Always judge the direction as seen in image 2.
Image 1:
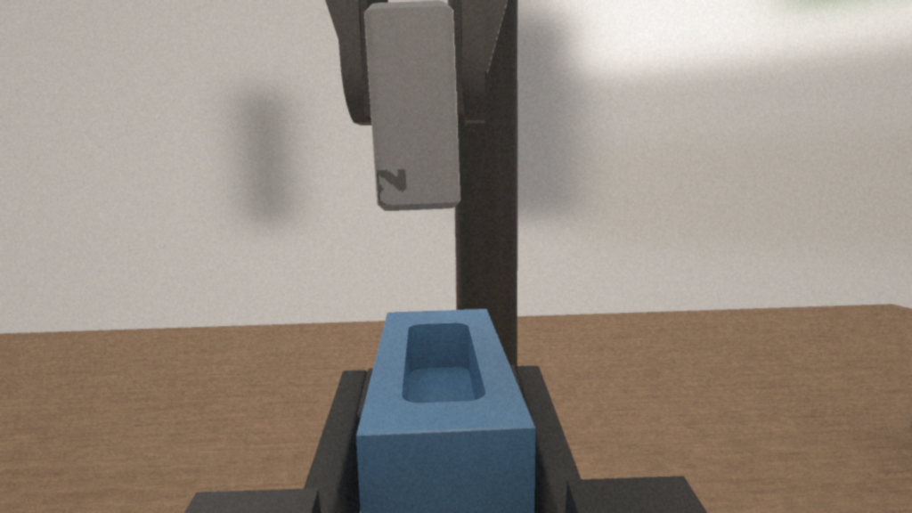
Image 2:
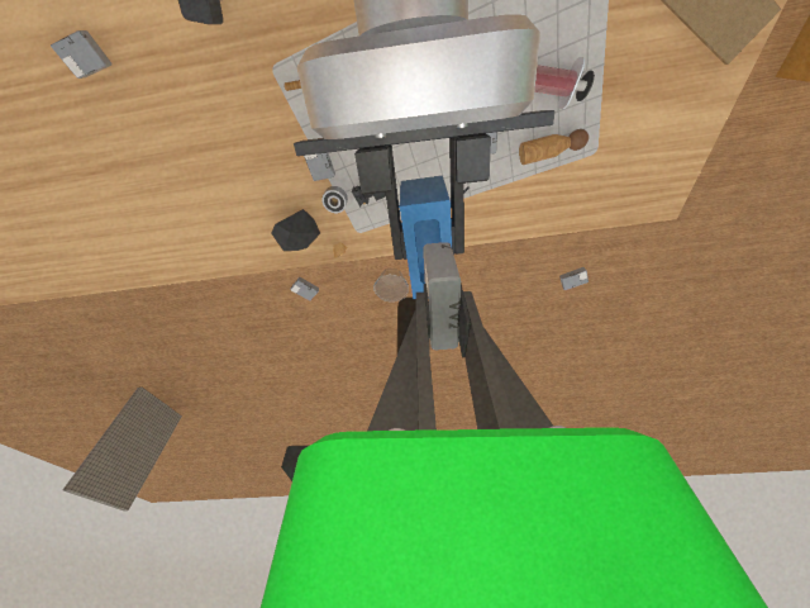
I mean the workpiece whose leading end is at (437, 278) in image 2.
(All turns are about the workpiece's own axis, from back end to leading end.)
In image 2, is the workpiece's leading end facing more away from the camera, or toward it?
Away

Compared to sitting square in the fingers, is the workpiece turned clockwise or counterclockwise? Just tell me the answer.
Counterclockwise
